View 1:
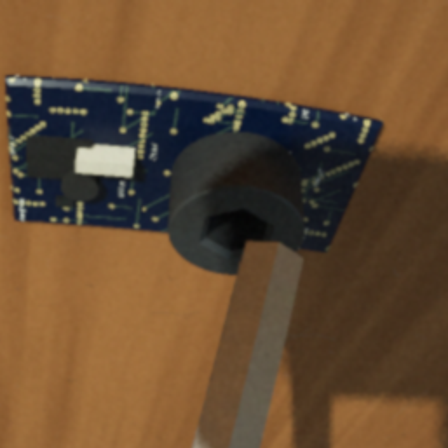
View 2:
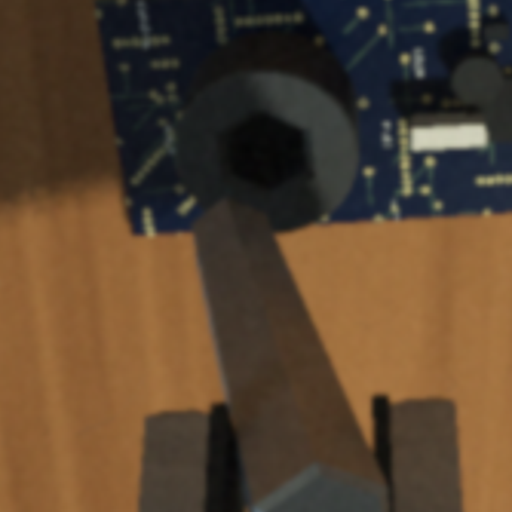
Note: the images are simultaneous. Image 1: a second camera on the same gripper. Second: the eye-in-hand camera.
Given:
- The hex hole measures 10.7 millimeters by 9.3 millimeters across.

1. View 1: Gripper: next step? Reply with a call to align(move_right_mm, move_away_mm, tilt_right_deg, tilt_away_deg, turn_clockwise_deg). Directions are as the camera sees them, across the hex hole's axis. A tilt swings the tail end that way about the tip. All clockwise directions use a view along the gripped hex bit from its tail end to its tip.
align(-5.5, 5.1, 13, -11, 0)
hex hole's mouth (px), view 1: (236, 234)
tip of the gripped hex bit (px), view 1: (272, 254)
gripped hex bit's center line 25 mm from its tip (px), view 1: (235, 409)
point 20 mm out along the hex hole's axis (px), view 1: (237, 336)
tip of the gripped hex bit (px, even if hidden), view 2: (230, 238)
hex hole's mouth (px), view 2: (266, 155)
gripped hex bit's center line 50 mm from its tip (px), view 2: (279, 393)
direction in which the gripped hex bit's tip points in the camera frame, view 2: [-0.13, -0.24, 0.96]
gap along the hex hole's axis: 8.5 mm
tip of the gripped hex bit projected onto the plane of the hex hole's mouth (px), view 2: (236, 203)
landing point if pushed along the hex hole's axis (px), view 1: (270, 212)
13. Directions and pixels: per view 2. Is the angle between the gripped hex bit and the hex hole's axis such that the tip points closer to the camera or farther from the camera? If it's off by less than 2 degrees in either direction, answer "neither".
farther
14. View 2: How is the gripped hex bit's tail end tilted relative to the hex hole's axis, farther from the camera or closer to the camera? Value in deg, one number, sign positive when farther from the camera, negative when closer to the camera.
-16
